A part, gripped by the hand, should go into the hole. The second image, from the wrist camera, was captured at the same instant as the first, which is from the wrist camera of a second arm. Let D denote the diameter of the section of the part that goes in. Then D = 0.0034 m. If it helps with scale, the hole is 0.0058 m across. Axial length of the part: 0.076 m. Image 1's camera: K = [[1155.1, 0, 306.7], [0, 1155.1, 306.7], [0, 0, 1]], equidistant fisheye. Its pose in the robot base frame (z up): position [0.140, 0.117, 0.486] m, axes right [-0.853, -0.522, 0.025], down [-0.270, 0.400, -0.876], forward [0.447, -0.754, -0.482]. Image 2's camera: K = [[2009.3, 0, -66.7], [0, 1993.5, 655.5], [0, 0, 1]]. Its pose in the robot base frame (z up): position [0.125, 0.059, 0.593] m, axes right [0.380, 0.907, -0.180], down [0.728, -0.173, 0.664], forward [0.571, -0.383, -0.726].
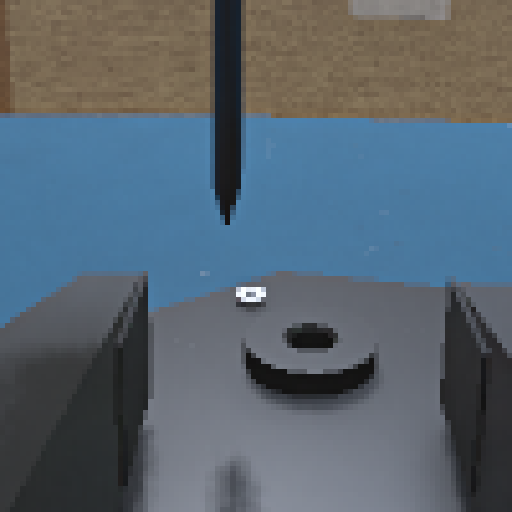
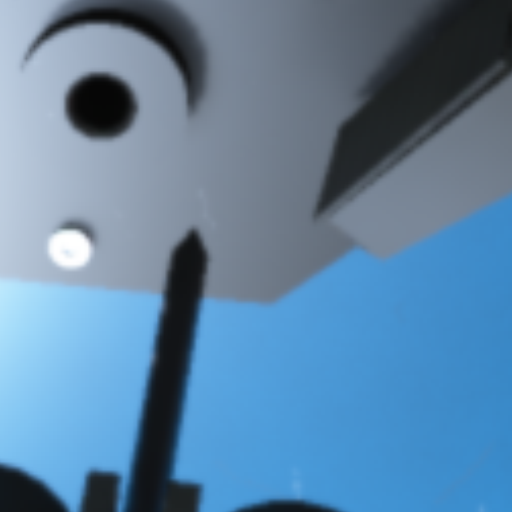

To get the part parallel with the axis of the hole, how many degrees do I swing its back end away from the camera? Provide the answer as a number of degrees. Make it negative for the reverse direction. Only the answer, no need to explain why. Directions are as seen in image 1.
0

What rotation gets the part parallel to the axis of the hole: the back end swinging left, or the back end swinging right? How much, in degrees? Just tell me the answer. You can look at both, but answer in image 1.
0°

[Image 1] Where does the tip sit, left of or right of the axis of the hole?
Left

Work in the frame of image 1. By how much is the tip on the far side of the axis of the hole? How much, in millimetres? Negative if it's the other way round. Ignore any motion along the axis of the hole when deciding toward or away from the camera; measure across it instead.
-4.0

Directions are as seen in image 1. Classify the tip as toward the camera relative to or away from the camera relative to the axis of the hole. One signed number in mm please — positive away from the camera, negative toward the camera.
-4.0
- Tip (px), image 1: (226, 224)
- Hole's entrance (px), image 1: (311, 337)
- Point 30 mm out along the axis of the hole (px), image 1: (317, 111)
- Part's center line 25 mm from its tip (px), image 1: (227, 15)
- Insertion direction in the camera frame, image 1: [-0.02, 0.88, 0.48]
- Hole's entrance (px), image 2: (100, 106)
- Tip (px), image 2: (194, 229)
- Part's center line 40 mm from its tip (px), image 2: (148, 490)
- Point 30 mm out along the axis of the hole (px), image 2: (59, 266)
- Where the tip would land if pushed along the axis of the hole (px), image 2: (209, 139)
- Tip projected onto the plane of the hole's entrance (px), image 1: (228, 352)
